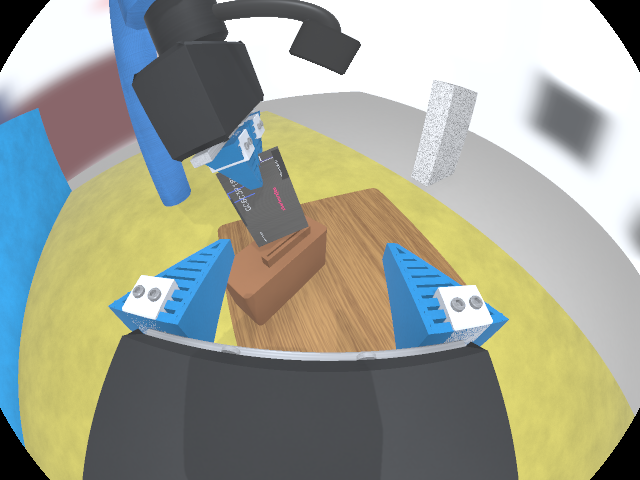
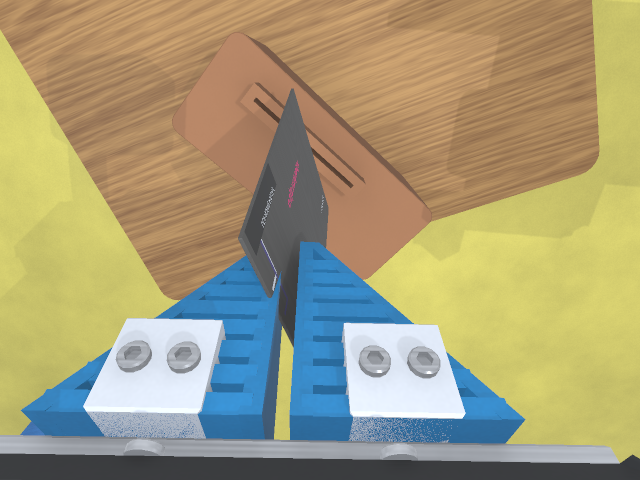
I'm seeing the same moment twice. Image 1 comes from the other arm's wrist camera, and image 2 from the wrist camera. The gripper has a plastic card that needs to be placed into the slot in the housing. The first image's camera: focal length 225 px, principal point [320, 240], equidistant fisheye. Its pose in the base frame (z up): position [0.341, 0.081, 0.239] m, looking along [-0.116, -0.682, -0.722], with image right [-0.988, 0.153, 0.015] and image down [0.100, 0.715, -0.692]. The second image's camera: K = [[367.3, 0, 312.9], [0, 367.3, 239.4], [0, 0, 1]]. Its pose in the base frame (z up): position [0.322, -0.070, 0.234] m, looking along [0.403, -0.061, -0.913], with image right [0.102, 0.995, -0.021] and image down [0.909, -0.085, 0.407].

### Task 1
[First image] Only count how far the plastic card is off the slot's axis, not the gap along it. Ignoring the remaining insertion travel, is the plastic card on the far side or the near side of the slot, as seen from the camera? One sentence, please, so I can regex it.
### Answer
It is on the near side.

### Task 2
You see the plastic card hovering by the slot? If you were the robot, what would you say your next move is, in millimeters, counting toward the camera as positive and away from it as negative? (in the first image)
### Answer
-2.4 mm
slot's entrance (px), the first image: [286, 240]
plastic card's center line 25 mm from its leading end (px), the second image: [306, 187]

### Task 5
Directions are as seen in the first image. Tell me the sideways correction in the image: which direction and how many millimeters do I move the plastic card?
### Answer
Right, 2.9 mm

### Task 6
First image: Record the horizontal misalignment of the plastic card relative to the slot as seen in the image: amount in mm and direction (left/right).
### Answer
2.9 mm left

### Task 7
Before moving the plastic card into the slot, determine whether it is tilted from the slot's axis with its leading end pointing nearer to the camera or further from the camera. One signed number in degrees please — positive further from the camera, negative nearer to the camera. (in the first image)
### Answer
-5

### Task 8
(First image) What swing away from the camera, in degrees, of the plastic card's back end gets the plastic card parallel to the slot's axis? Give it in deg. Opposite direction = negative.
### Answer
-5

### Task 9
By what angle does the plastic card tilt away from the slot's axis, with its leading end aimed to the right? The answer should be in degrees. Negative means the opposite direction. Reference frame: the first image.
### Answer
15

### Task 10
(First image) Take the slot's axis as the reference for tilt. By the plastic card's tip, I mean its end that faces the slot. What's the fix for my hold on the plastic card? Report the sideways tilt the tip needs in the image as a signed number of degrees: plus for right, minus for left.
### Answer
-15°
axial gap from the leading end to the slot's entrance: 8.1 mm
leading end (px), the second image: [311, 154]

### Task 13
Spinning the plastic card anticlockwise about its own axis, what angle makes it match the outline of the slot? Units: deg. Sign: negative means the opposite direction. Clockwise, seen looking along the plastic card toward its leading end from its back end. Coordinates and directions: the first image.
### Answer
34
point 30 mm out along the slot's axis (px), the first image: [284, 217]
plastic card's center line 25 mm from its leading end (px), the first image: [273, 217]
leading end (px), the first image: [283, 236]
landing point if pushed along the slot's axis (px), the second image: [312, 150]
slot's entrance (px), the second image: [305, 145]
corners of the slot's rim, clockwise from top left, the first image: [266, 255], [303, 226], [305, 226], [268, 256]
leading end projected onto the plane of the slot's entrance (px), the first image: [284, 242]
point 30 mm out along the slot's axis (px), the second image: [302, 159]

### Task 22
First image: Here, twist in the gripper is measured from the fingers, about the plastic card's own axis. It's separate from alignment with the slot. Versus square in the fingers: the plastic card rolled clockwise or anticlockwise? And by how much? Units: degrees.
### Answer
17° anticlockwise
